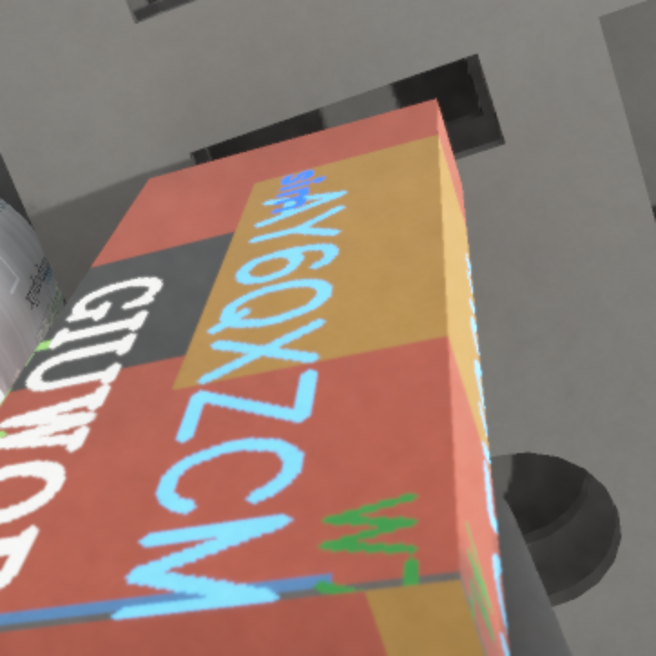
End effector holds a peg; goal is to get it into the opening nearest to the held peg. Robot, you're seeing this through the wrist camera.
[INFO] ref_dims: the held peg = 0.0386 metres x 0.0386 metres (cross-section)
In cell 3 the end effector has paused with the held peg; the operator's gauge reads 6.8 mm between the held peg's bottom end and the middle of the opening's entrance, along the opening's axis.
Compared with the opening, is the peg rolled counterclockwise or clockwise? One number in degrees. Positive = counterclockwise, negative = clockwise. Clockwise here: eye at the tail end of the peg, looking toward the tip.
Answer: -1

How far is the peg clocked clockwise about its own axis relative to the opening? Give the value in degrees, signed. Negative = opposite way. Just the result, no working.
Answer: 1

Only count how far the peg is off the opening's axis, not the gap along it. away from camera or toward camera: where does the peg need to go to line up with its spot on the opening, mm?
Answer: toward camera, 1 mm

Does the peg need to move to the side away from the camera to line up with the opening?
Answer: No

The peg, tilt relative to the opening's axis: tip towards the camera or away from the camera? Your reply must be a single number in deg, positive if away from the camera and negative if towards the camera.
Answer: -1

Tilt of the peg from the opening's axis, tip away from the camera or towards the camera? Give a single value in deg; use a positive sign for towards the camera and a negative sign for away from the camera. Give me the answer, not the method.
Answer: 1

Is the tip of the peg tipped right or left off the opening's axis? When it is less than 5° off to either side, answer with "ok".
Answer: Right

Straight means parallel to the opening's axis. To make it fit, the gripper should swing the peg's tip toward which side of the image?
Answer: Left
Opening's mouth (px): [374, 236]
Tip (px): [330, 272]
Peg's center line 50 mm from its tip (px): [289, 498]
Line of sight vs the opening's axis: 21°
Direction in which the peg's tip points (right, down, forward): [0.27, -0.36, 0.89]
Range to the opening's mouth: 15.4 cm
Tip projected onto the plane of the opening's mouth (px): [327, 253]
